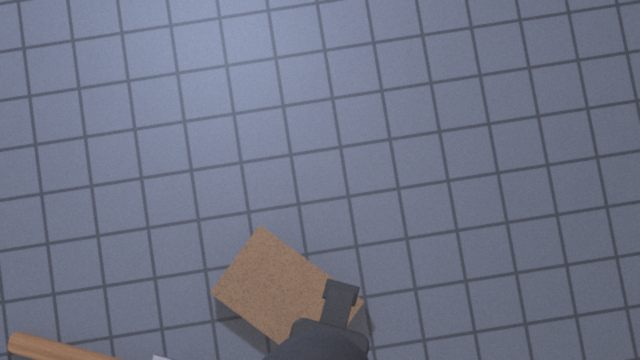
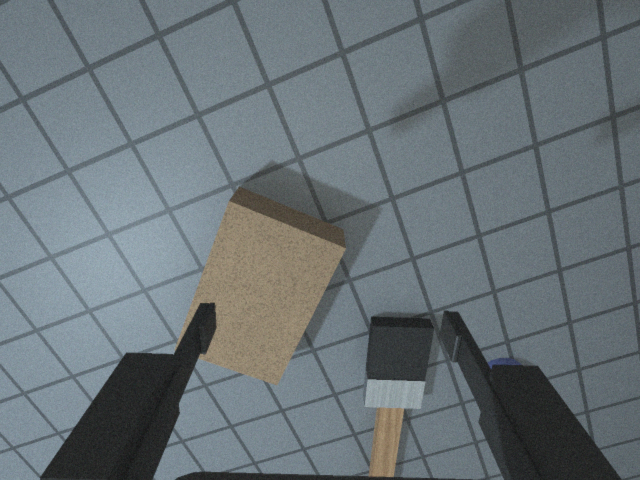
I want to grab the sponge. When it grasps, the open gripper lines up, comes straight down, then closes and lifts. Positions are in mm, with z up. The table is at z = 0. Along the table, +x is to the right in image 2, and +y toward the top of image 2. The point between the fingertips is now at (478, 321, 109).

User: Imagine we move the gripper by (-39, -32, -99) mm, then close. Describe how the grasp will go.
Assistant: It's held firmly, and lifts cleanly.

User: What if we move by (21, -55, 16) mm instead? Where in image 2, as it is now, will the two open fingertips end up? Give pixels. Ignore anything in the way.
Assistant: (271, 450) and (487, 456)

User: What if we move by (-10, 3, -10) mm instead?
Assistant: (197, 295) and (411, 302)

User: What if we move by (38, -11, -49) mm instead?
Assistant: (313, 280) and (485, 286)
